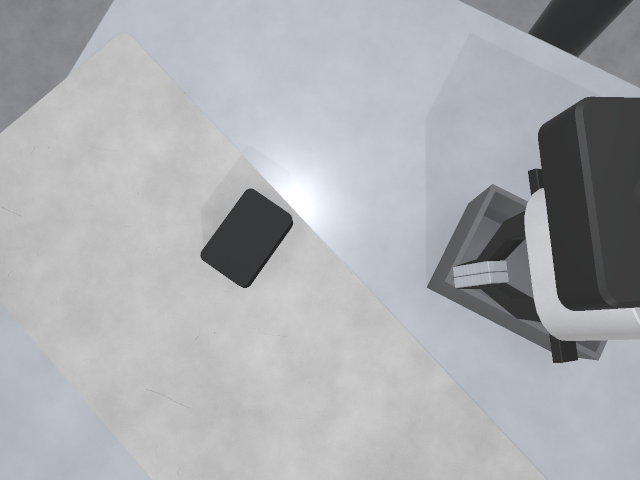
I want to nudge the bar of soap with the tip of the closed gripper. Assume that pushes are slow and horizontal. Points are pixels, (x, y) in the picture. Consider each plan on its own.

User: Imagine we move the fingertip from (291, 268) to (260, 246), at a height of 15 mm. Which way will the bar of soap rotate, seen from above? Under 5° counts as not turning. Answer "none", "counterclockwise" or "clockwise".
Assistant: none

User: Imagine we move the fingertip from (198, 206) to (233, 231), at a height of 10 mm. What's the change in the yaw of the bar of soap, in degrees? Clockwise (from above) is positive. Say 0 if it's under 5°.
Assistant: 0

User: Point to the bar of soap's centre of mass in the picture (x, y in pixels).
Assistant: (247, 238)

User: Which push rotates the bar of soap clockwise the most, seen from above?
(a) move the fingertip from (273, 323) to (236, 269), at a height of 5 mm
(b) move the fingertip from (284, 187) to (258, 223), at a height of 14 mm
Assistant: (a)

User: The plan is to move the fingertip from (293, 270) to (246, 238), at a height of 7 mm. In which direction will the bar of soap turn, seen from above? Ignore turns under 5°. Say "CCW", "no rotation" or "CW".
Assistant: no rotation
